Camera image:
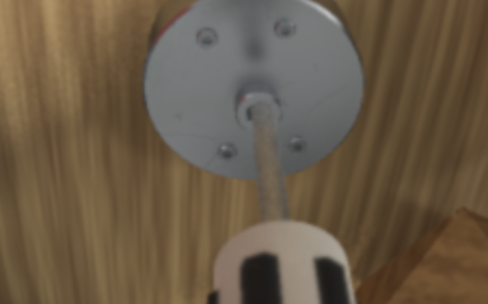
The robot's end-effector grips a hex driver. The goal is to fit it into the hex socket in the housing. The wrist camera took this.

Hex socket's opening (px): (258, 114)
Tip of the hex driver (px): (262, 109)
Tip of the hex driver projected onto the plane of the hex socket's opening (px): (259, 90)
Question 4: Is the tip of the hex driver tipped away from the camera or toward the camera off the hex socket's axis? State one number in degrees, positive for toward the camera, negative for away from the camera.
1
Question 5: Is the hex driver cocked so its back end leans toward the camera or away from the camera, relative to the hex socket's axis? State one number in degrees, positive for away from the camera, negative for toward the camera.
1
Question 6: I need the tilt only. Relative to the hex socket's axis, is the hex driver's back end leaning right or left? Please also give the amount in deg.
0°
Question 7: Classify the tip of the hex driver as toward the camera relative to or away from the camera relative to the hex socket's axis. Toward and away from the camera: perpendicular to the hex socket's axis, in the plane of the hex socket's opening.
Toward
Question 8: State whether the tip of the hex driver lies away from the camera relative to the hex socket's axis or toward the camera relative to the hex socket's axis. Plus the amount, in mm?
Toward, 5.8 mm
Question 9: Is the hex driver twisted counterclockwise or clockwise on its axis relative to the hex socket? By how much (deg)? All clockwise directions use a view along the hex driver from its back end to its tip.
Counterclockwise, 9°
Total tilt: 1°
